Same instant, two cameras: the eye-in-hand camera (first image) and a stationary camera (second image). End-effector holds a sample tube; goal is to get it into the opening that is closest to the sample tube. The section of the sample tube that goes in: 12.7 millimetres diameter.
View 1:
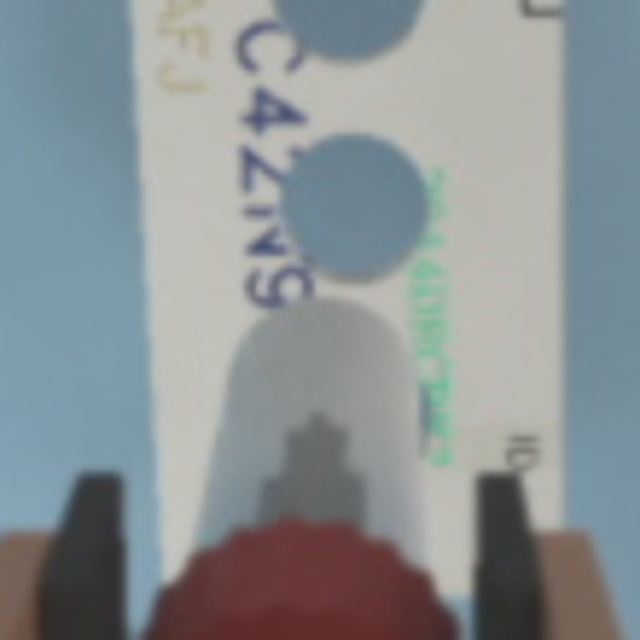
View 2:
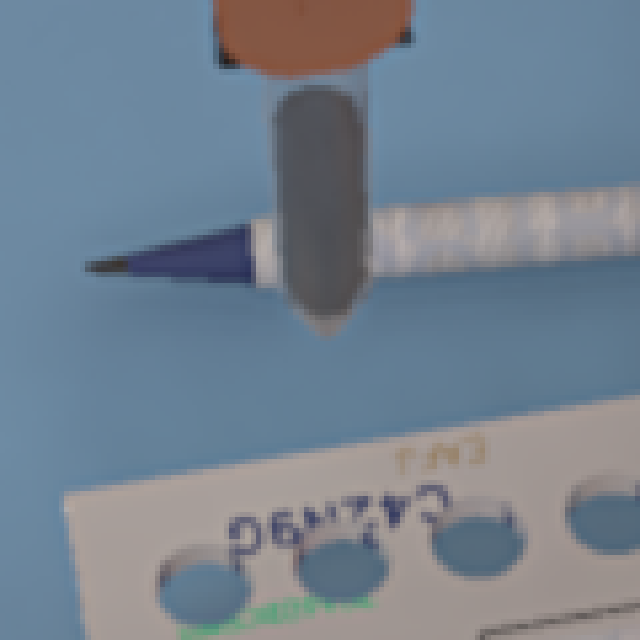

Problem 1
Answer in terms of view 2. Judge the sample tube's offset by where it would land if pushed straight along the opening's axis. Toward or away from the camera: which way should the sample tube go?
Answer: Toward the camera
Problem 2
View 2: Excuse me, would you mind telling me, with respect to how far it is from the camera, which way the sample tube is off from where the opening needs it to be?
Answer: Too far from the camera
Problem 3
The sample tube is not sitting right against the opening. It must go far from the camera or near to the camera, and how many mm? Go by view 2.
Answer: Near to the camera, by 1.6 mm.
